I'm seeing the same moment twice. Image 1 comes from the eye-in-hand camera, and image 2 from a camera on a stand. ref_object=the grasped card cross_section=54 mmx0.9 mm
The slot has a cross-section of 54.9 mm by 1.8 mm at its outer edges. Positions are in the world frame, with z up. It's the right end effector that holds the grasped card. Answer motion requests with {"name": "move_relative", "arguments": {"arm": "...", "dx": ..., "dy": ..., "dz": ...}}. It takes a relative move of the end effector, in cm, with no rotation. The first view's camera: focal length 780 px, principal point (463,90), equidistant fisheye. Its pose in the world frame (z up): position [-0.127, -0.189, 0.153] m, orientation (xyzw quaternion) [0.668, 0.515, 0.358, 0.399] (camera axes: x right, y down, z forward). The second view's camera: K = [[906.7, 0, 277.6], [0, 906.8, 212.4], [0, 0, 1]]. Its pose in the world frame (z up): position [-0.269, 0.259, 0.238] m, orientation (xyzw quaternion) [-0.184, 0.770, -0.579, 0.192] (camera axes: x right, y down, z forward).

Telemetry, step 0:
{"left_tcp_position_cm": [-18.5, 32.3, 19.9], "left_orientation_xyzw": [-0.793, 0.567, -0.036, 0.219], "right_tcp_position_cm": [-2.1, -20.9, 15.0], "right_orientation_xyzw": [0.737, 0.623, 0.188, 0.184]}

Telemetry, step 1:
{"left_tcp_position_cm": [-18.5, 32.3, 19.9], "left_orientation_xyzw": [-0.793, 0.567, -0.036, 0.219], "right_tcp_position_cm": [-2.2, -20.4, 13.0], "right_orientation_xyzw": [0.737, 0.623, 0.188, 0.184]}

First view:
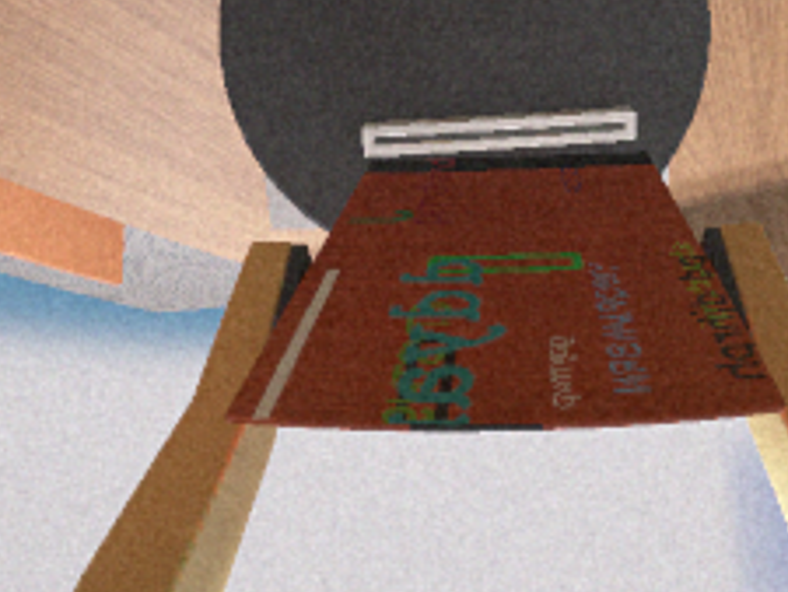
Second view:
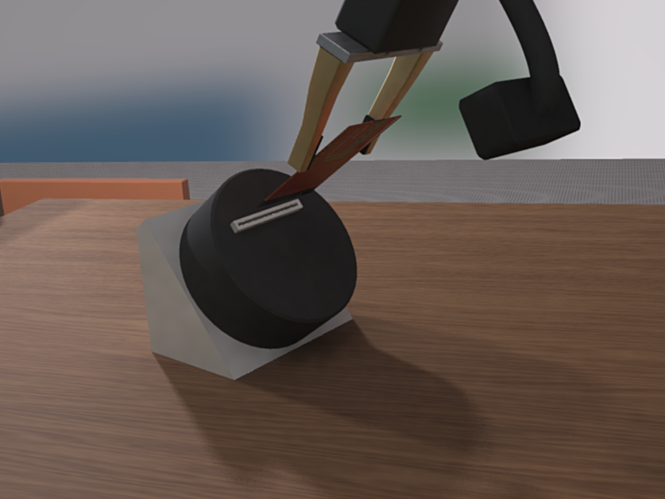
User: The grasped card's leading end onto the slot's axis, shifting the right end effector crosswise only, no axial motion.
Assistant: {"name": "move_relative", "arguments": {"arm": "right", "dx": 0.0, "dy": 0.0, "dz": 0.0}}
